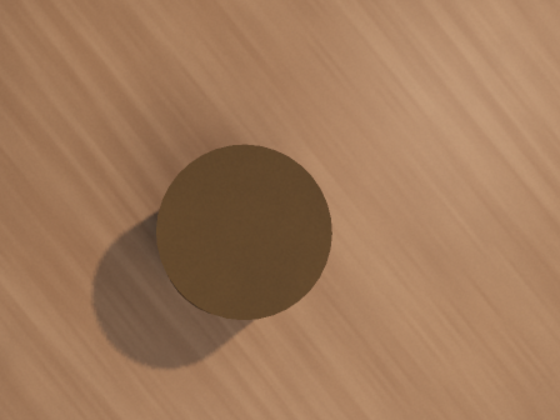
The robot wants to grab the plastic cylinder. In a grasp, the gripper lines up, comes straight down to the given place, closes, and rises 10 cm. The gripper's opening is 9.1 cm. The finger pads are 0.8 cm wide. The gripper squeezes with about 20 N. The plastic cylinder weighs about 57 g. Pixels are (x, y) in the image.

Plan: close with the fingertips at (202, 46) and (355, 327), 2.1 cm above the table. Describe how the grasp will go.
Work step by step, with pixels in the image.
Way in: clear.
The fingers overlap it by 2.0 cm from their tips.
They meet a corner or a slope.
That's too steep for friction to hold.
Answer: It slips out as the fingers close.
